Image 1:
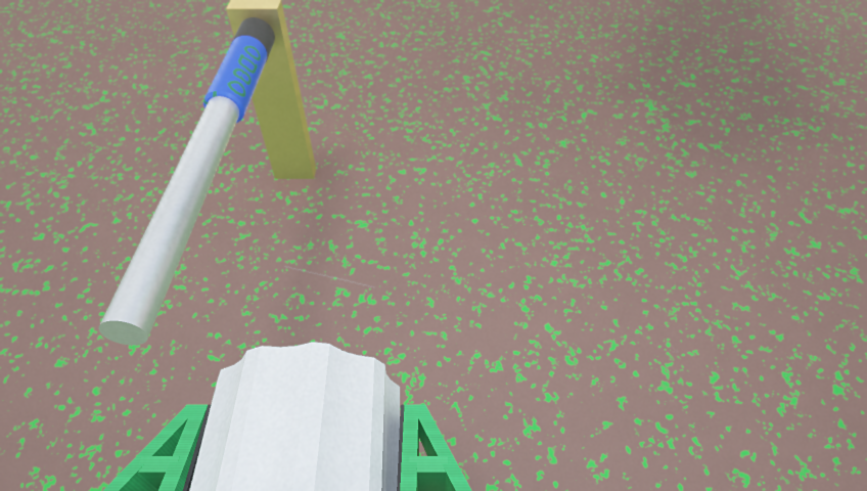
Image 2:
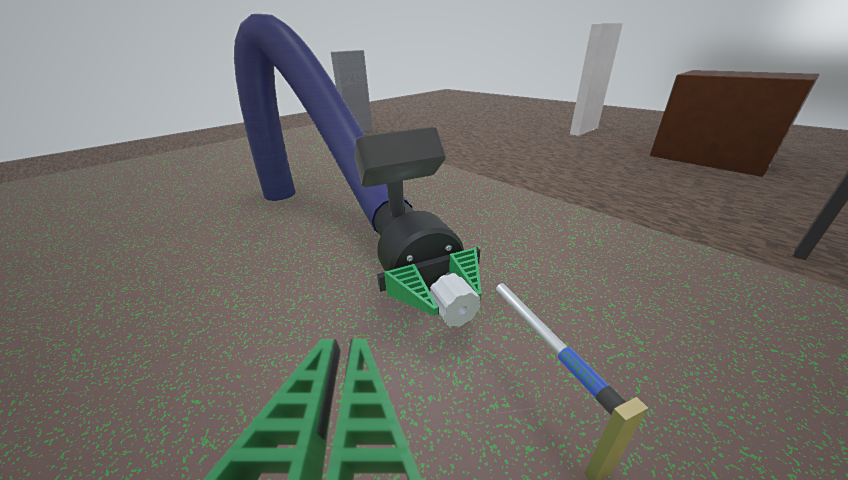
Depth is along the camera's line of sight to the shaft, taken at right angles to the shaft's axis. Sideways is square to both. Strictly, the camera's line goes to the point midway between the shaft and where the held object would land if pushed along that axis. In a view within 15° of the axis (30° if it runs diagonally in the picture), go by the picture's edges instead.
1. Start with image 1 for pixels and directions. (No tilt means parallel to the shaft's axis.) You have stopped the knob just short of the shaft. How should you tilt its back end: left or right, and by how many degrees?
Left, 2°
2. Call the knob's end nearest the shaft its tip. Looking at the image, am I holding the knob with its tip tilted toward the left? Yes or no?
Yes
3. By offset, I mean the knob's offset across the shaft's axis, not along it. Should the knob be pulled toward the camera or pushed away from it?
pulled
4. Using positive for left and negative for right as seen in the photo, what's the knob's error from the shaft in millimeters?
-30.5 mm
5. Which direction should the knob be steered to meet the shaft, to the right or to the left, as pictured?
It should be steered to the left.
